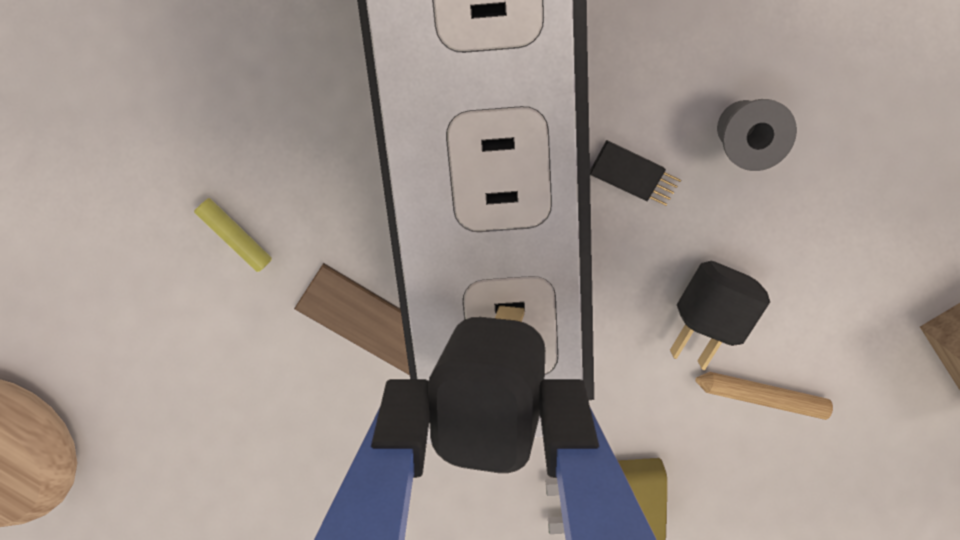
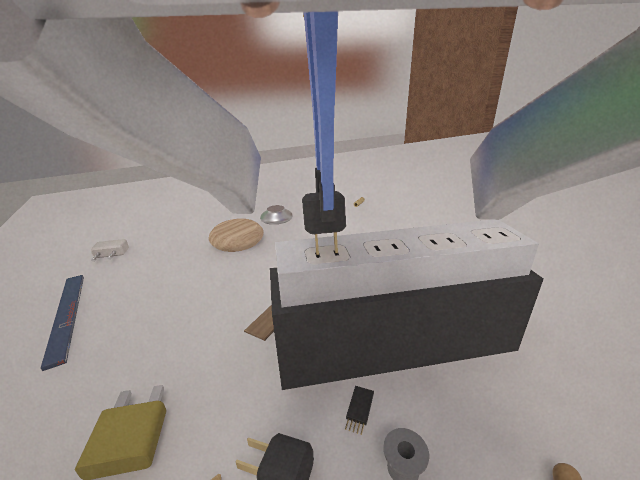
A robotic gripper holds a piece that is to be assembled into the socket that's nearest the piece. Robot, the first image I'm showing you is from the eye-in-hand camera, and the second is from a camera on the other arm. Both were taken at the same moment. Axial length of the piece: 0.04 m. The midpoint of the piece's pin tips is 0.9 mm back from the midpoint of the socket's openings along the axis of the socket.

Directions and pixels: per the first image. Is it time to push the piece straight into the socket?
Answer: Not yet. Tilt the piece's tail end 12° to the right, pivoting on its tip. Twist it 4° anticlockwise, as seen from its tail end. Then guide it straight in.
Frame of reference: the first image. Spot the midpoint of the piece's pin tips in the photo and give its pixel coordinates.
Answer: (512, 331)
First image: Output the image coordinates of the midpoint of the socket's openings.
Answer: (511, 329)
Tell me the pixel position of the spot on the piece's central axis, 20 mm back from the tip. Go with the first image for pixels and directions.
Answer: (496, 374)
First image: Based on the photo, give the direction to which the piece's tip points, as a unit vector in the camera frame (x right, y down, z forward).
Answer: [0.21, -0.41, 0.89]
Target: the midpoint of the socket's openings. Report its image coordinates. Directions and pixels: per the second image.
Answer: (327, 253)
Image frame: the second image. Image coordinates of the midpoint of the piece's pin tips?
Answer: (327, 252)
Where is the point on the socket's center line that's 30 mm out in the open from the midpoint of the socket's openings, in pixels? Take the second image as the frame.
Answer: (325, 212)
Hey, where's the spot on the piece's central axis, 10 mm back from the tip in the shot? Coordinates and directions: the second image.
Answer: (325, 238)
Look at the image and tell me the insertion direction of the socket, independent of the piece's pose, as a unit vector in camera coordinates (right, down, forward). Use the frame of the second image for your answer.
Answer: [0.03, 0.89, 0.46]
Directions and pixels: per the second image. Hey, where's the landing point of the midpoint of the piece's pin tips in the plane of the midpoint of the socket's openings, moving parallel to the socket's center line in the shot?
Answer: (327, 254)
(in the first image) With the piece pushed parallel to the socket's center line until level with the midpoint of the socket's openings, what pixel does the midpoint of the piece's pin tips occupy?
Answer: (511, 329)
